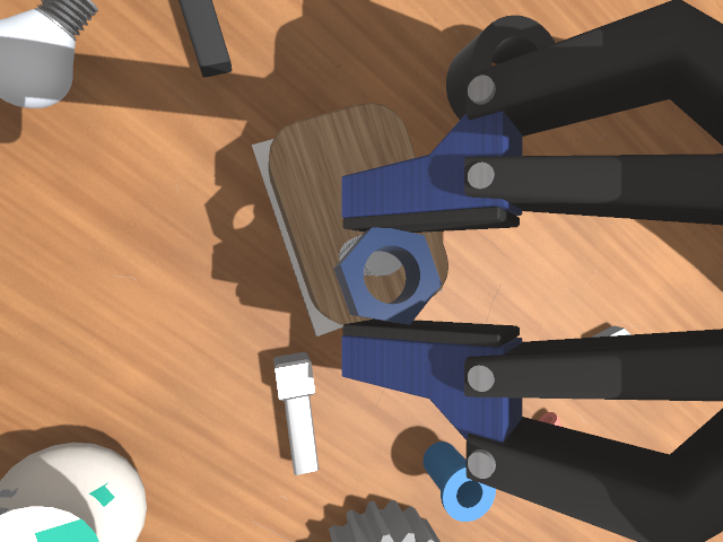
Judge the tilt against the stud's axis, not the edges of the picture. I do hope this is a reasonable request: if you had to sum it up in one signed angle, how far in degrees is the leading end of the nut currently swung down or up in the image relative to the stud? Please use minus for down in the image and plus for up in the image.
-4°

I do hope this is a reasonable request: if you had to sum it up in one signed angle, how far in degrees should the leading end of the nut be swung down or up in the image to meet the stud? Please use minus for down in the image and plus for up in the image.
+4°

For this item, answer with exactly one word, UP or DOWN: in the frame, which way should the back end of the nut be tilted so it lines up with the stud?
DOWN

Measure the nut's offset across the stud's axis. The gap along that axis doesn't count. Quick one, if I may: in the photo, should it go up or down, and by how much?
Up, 6.3 mm

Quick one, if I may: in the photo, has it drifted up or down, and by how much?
Down, 6.3 mm

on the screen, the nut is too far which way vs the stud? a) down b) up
a

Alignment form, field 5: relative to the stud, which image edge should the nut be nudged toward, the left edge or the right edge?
Right edge

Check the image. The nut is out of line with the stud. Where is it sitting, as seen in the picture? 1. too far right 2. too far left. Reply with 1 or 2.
2

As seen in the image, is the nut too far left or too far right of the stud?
Too far left
